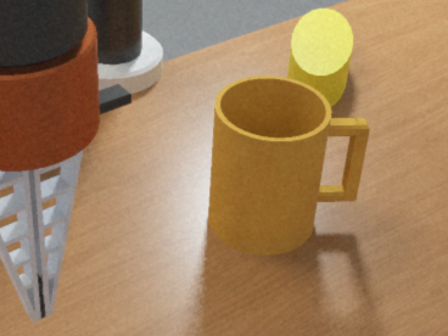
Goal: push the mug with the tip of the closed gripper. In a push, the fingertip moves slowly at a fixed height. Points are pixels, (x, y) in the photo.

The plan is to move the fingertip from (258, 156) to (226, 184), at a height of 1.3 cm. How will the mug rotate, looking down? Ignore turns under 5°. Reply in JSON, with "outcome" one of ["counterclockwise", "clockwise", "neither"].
{"outcome": "counterclockwise"}
